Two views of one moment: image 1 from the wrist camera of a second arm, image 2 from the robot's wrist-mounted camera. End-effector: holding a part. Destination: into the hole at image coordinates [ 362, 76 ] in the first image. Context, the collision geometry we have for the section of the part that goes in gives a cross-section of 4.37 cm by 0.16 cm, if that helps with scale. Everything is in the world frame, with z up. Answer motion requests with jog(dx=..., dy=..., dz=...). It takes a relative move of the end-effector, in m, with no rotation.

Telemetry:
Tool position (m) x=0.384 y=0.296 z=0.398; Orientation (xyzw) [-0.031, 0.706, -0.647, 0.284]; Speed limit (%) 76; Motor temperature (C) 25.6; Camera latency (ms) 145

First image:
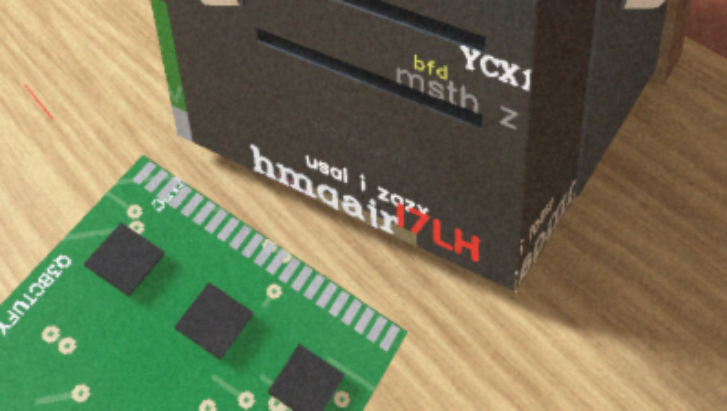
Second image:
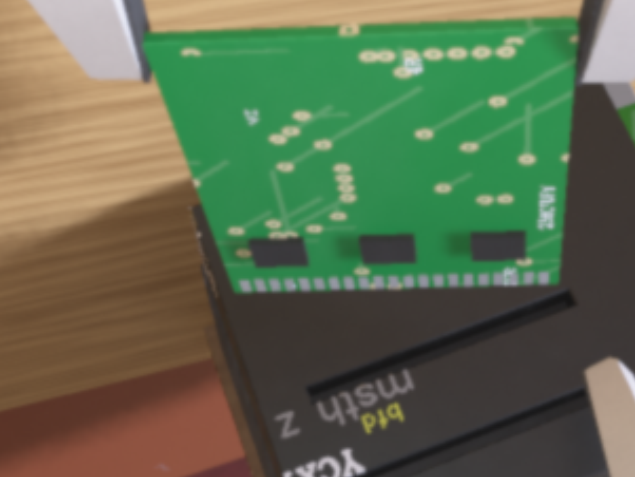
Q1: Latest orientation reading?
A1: [-0.031, 0.706, -0.647, 0.284]

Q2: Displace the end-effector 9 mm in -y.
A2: jog(dx=0.000, dy=-0.009, dz=0.000)
